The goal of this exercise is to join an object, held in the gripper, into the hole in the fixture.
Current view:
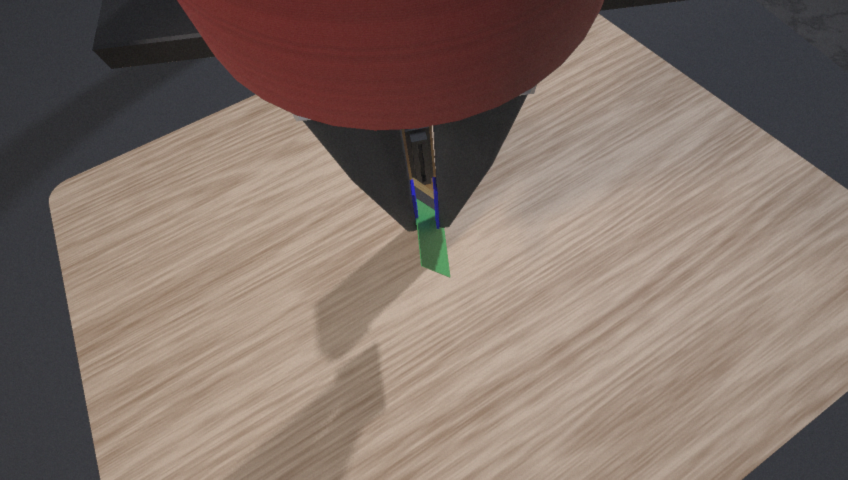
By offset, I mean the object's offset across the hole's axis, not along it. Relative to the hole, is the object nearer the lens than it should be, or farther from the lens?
Farther
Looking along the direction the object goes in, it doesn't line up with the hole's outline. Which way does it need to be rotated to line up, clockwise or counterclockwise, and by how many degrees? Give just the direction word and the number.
clockwise 27
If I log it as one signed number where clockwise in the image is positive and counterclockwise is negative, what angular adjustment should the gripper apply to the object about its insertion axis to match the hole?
27°
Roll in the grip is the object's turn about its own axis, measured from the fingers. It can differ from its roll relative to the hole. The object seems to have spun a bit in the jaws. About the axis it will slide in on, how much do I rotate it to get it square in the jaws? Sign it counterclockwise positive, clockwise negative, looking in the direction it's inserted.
-27°
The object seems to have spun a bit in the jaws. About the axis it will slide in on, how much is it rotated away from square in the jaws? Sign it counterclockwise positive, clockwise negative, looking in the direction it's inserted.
27°
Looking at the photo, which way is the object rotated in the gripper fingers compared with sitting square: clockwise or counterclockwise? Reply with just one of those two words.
counterclockwise
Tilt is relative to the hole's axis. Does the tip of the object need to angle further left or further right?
Further left
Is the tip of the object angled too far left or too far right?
Too far right
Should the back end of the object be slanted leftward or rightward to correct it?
It should be slanted rightward.
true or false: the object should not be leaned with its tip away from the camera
false
